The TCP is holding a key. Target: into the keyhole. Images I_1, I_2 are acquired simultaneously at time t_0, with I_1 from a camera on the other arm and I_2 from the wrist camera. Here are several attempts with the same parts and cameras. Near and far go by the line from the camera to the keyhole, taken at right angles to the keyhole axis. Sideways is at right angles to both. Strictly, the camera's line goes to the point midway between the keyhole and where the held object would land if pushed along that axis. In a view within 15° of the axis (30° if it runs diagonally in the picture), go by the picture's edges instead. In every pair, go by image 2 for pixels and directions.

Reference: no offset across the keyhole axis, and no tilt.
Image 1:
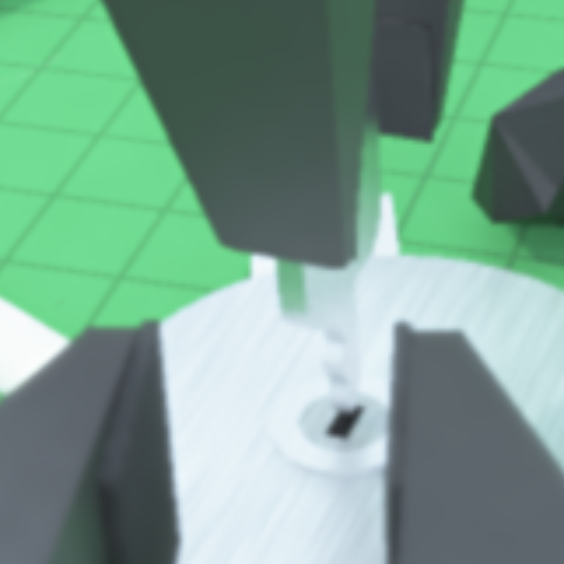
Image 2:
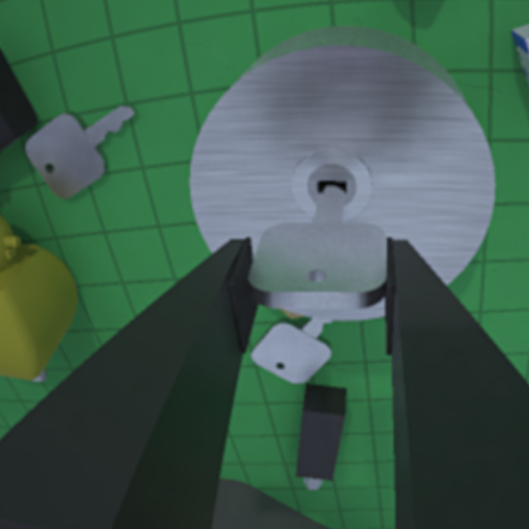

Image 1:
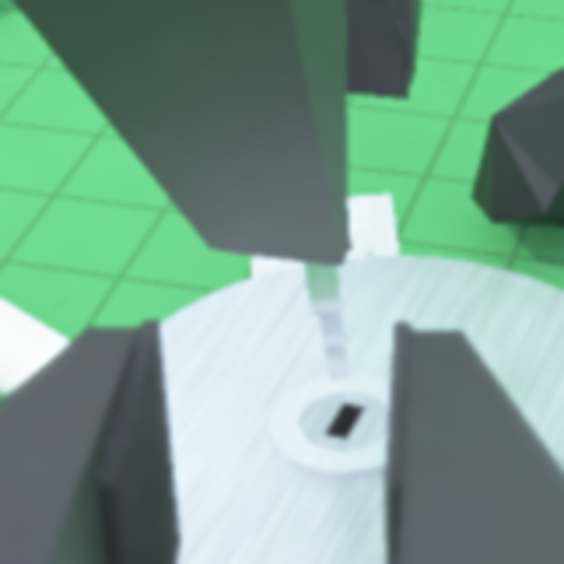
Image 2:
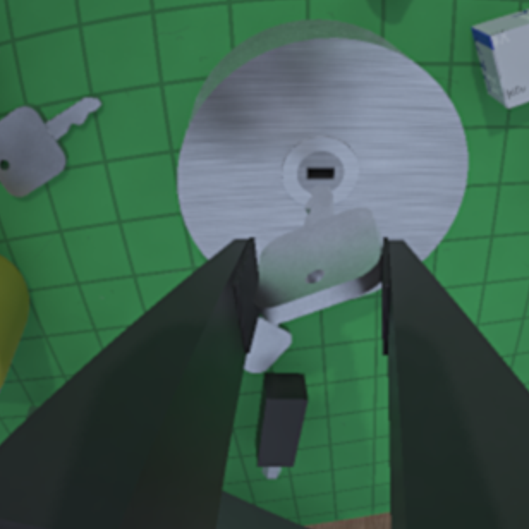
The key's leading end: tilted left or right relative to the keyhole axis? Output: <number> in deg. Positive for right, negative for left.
7

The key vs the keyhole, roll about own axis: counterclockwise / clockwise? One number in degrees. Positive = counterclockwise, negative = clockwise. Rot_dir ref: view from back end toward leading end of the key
25

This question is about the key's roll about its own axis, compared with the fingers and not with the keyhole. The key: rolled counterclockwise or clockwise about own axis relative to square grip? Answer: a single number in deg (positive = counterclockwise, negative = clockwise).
21

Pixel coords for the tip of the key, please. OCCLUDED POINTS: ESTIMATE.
(318, 190)

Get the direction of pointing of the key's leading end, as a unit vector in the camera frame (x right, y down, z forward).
[-0.09, -0.60, 0.79]

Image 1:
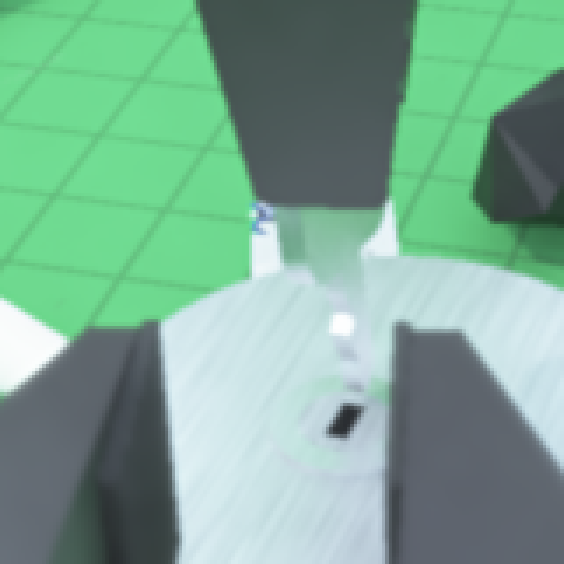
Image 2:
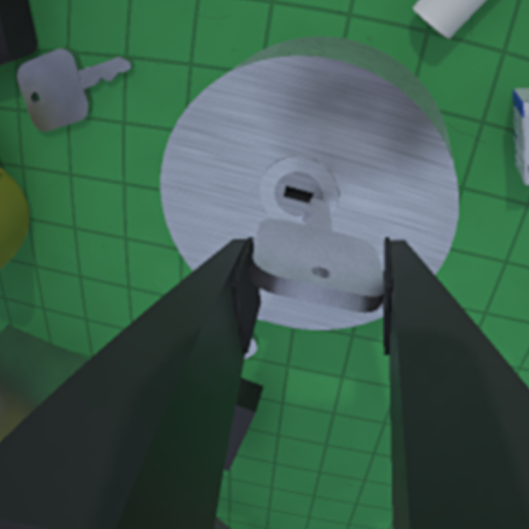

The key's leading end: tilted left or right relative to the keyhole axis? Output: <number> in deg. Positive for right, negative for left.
-8

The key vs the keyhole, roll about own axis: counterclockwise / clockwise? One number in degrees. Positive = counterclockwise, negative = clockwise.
-2

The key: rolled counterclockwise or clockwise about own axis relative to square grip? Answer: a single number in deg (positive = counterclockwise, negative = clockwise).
-17

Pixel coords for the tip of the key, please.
(314, 203)

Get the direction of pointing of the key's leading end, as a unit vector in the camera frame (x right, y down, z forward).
[-0.12, -0.52, 0.85]

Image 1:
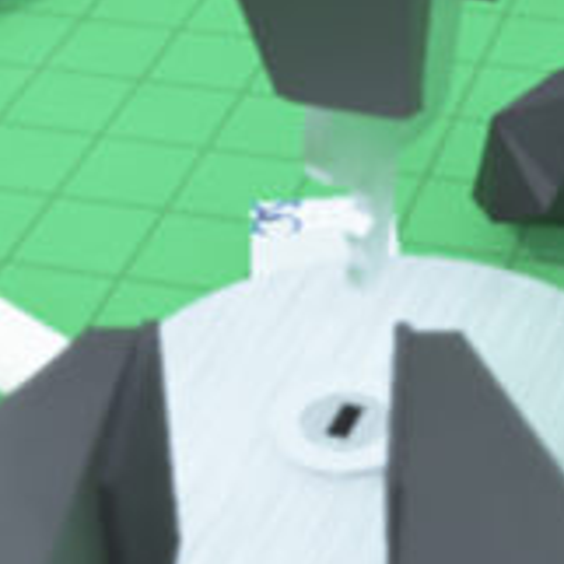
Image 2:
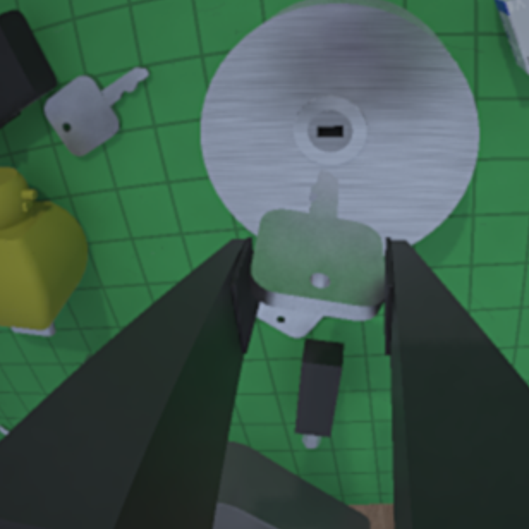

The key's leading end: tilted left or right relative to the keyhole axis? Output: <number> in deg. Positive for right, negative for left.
-4

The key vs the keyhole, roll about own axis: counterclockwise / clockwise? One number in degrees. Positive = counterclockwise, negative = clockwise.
-14

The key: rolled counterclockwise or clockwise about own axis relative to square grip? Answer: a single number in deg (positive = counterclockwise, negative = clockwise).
-14

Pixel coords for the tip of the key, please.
(323, 175)

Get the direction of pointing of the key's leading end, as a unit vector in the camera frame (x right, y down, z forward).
[-0.05, -0.70, 0.71]

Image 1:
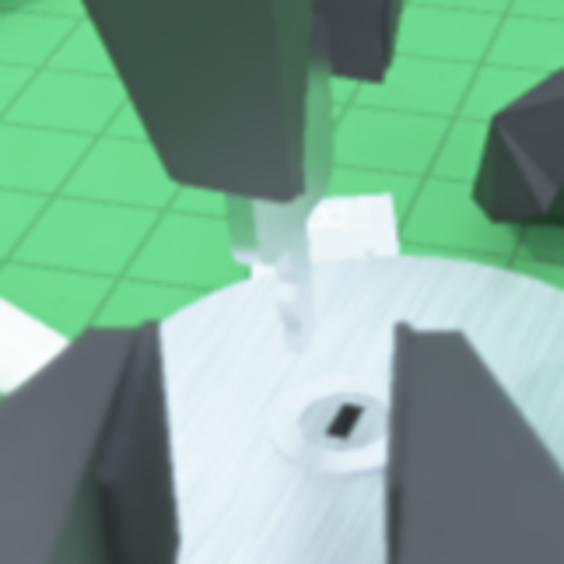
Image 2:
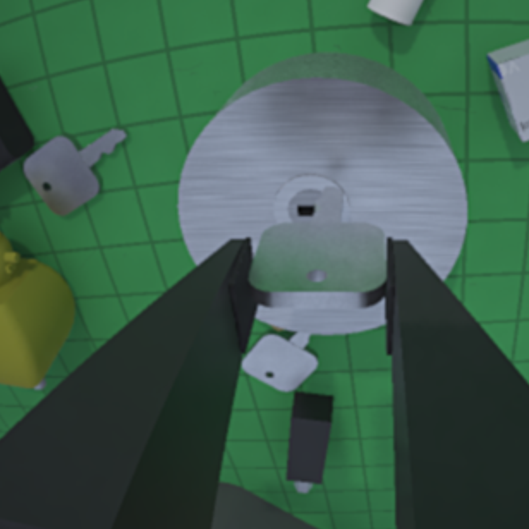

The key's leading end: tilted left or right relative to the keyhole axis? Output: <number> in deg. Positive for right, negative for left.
0

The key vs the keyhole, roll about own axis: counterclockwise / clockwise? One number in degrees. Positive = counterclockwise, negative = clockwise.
0

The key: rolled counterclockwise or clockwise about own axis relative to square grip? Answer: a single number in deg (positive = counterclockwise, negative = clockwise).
0

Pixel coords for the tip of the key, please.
(330, 191)

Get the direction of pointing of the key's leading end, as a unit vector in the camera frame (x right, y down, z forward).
[-0.01, -0.60, 0.80]
